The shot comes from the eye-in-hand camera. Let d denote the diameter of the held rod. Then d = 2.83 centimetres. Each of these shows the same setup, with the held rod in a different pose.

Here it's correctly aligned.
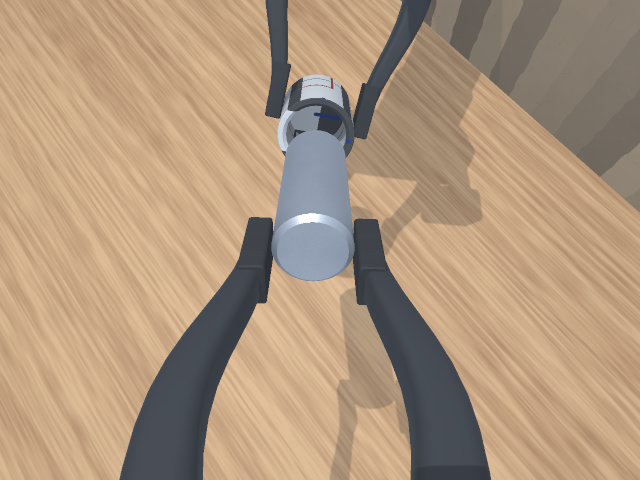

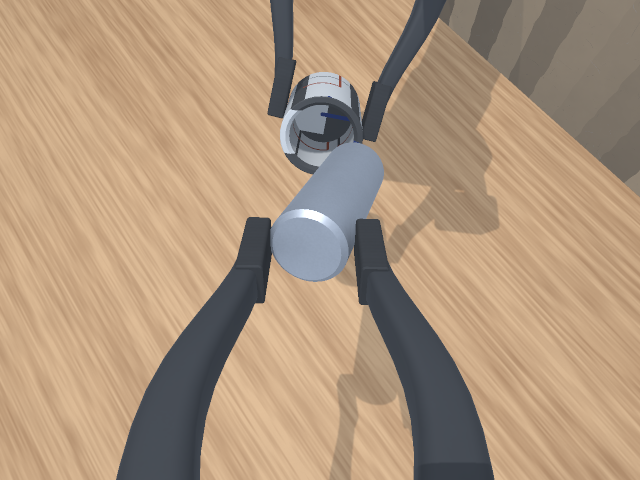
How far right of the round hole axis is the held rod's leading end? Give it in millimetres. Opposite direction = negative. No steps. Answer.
+16
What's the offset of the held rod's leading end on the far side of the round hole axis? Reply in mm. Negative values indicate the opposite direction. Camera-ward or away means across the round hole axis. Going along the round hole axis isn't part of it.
+12
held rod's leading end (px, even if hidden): [355, 170]
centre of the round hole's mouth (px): [321, 138]
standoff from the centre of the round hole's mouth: 11 mm

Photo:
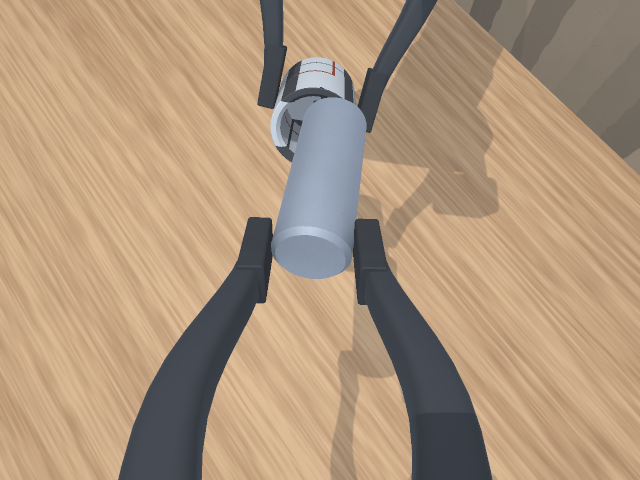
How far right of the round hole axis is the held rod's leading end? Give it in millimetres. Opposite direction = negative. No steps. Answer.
+9
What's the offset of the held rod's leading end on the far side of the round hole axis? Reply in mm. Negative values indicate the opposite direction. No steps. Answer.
-6
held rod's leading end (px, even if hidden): [335, 122]
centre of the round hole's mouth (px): [313, 130]
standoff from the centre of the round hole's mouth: 4 mm
